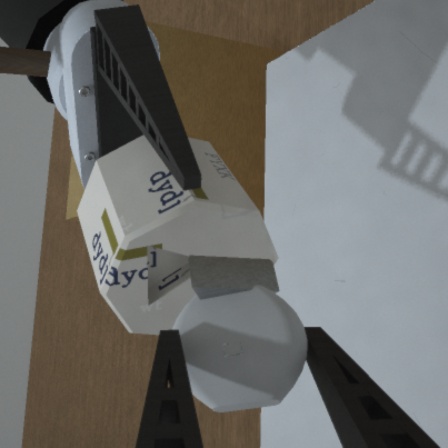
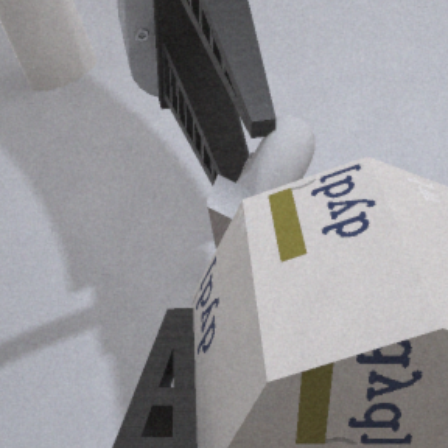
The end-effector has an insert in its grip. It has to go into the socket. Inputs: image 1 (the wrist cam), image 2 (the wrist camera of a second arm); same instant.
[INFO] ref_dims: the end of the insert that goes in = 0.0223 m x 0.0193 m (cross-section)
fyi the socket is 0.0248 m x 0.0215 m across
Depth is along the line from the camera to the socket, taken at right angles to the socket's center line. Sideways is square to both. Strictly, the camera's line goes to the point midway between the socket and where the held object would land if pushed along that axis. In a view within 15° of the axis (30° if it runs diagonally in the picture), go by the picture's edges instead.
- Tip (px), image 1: (223, 268)
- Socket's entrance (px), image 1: (170, 272)
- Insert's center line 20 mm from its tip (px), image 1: (235, 342)
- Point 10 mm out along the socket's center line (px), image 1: (181, 296)
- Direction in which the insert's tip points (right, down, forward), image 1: [-0.01, -0.77, 0.63]
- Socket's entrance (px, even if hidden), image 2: (330, 258)
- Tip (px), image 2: (244, 248)
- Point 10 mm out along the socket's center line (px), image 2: (320, 226)
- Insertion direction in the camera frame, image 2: [0.00, 0.42, -0.91]
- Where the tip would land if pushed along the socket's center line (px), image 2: (250, 300)
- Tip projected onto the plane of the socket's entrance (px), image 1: (202, 231)
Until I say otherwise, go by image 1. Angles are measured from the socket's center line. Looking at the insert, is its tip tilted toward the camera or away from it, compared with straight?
toward
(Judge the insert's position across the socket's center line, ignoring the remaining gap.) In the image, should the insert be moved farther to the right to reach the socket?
No
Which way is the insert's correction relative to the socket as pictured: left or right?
Left
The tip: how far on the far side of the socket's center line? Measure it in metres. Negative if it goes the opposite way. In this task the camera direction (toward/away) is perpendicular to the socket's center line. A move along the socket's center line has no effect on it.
-0.0096
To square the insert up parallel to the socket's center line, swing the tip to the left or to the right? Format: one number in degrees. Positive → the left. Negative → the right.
+17
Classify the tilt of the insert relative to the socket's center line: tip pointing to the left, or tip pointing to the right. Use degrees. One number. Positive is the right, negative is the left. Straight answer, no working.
+17
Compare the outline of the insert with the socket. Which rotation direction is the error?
Counterclockwise
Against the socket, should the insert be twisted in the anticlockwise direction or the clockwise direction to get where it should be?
clockwise
